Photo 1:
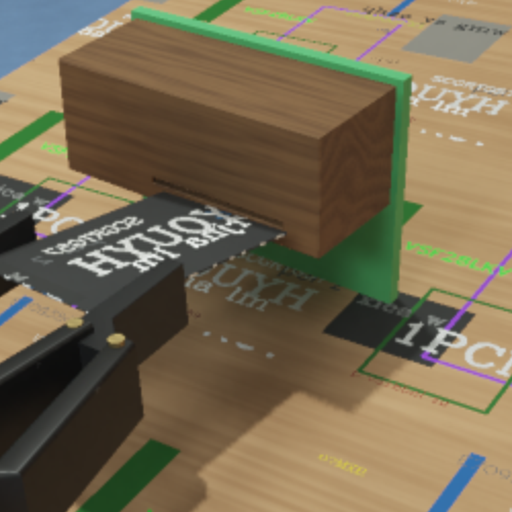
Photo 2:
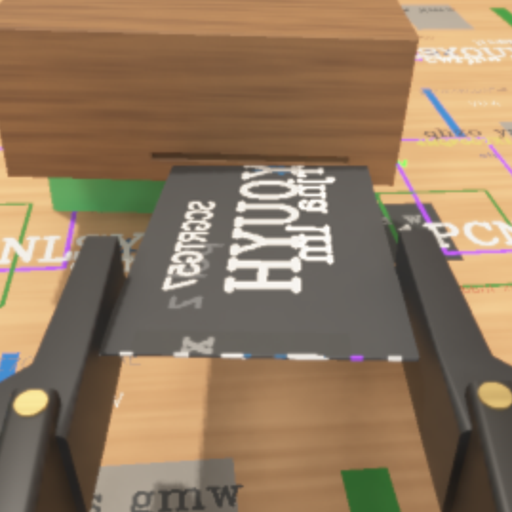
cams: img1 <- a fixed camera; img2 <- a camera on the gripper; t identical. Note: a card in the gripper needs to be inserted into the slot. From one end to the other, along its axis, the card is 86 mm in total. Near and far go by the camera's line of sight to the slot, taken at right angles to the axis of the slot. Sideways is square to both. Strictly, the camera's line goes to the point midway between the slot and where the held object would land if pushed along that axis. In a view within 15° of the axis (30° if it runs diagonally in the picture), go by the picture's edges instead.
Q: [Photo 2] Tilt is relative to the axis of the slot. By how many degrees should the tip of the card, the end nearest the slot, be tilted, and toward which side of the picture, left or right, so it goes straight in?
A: 3° to the left
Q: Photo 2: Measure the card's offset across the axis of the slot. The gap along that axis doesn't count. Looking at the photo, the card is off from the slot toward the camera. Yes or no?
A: No
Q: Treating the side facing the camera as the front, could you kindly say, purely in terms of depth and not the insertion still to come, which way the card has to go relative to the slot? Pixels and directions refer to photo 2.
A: Toward the front
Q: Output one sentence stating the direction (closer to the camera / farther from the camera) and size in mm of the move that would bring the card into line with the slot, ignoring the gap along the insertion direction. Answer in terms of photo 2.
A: Move it 1.1 mm closer to the camera.
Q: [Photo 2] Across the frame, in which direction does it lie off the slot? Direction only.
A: right
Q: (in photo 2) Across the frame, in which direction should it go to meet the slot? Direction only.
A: left
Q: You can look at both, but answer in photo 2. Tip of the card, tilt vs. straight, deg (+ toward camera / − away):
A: -9°
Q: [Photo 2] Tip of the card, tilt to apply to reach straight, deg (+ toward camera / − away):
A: 9°
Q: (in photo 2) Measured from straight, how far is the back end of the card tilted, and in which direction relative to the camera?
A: 9°, toward the camera
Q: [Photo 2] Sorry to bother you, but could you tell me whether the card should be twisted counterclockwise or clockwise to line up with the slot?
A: Clockwise
